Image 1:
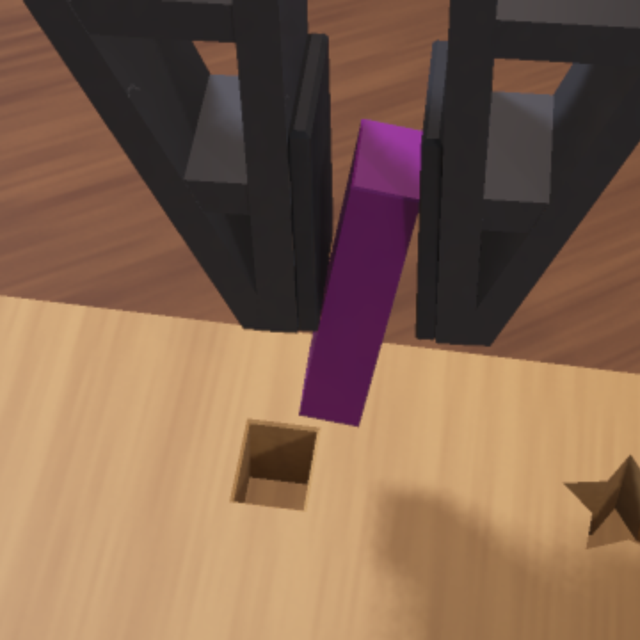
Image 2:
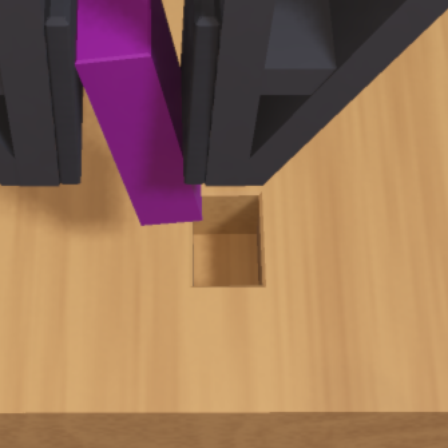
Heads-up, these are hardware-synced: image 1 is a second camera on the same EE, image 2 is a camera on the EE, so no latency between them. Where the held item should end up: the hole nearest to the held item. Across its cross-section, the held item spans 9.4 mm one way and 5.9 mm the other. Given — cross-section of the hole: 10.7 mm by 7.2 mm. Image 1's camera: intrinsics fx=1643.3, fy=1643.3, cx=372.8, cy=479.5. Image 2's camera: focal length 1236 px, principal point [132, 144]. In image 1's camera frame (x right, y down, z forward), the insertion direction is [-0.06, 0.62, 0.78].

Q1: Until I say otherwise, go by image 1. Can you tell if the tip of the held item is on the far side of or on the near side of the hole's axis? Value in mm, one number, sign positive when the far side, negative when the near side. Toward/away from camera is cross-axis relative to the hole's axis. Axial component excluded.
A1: -0.5
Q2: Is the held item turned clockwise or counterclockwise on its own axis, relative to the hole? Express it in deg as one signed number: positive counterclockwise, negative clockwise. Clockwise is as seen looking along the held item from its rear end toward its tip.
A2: 1
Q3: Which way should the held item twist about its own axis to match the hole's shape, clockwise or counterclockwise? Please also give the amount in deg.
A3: clockwise, 1°
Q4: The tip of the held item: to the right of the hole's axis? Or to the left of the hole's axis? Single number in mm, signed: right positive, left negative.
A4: 5.5
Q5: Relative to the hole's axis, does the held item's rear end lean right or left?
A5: right
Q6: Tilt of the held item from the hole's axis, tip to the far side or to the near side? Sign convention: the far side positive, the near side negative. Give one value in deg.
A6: -1
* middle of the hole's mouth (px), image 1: [276, 464]
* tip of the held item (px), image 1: [333, 387]
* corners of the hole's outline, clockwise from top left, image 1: [249, 421], [317, 429], [303, 508], [233, 500]
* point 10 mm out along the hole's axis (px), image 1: [277, 400]
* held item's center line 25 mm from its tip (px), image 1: [382, 194]
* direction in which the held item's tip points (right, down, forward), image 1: [-0.19, 0.62, 0.76]
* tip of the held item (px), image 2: [171, 181]
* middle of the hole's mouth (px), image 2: [226, 238]
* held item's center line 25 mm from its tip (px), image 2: [122, 37]
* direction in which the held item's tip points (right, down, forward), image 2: [0.18, 0.49, 0.85]
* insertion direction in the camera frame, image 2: [0.06, 0.52, 0.85]
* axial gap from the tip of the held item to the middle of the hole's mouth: 12.8 mm
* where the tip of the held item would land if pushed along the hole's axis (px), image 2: [174, 240]
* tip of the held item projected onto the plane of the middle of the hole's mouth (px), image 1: [328, 469]
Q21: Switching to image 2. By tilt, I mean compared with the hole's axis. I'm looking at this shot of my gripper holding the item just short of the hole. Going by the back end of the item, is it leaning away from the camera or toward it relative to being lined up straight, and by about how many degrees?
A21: Toward the camera, 2°
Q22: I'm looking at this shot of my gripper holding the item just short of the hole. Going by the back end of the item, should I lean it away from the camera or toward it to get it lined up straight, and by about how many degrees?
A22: Away from the camera, 2°
